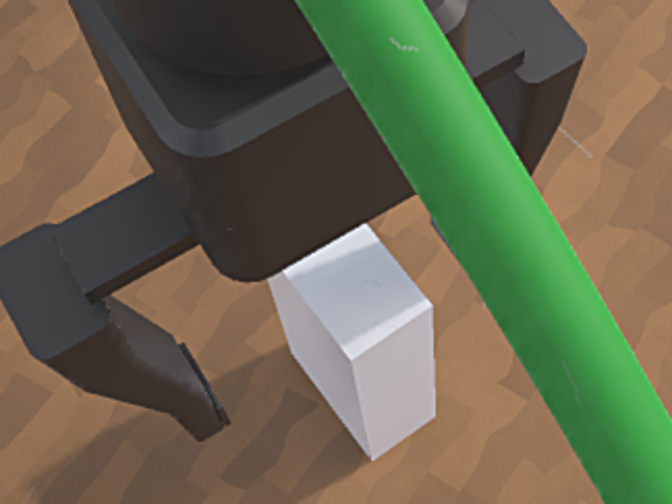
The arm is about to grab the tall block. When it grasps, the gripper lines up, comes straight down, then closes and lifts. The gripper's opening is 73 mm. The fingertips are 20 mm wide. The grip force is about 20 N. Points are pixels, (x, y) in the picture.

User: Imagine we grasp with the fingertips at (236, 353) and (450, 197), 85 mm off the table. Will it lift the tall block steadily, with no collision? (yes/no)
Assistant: yes
